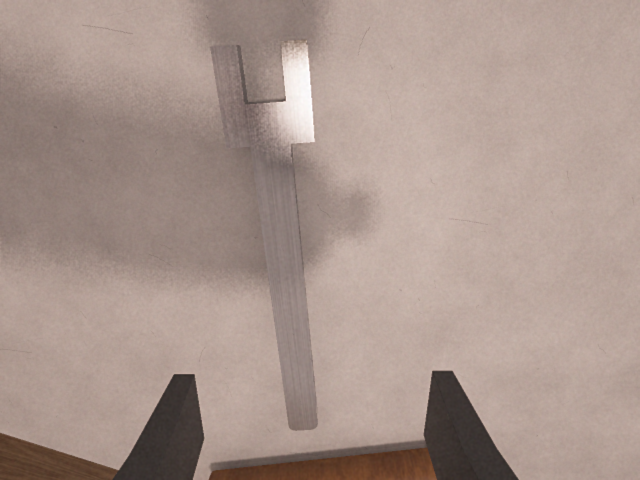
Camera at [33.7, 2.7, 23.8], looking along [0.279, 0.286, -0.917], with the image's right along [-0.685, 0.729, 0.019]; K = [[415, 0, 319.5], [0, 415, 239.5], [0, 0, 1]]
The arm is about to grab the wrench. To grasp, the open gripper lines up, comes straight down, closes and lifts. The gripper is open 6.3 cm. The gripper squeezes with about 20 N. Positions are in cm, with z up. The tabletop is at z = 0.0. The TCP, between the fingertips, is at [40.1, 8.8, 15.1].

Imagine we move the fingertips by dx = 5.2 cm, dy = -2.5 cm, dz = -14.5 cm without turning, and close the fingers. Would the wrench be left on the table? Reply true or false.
true

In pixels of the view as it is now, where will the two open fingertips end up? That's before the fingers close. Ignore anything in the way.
[175, 252] and [277, 251]

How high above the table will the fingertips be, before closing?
0.6 cm

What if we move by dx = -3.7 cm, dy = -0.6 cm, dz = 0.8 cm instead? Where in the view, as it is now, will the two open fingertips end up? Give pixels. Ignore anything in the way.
[264, 330] and [537, 326]

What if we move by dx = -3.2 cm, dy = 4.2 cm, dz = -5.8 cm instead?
[364, 308] and [517, 306]
